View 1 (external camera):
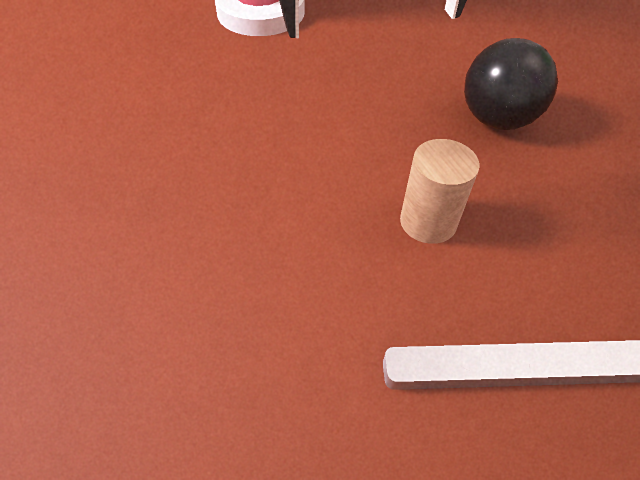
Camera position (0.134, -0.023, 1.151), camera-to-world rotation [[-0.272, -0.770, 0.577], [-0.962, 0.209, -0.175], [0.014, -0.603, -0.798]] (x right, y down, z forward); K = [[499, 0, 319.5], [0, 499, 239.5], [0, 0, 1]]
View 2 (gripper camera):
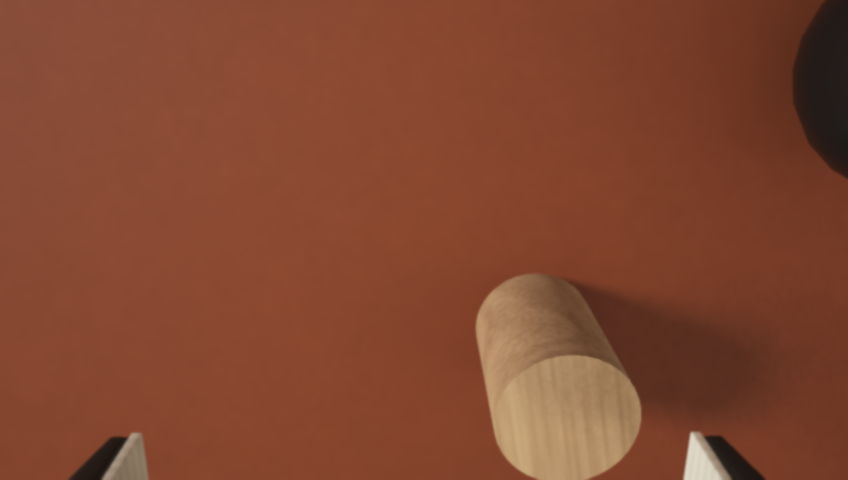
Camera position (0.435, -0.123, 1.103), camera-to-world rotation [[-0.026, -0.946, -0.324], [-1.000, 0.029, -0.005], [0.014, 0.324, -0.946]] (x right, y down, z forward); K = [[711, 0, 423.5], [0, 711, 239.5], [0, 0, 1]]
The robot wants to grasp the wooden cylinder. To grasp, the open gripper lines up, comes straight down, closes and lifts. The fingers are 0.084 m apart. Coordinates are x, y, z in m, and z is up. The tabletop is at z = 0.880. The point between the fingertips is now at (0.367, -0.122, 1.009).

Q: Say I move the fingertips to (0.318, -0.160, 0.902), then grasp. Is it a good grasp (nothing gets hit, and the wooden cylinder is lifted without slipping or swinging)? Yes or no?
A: Yes

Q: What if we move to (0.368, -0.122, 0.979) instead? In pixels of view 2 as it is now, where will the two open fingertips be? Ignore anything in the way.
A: (201, 361) and (630, 361)

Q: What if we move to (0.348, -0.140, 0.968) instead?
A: (311, 415) and (693, 414)

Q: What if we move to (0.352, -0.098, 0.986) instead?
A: (81, 452) and (515, 451)
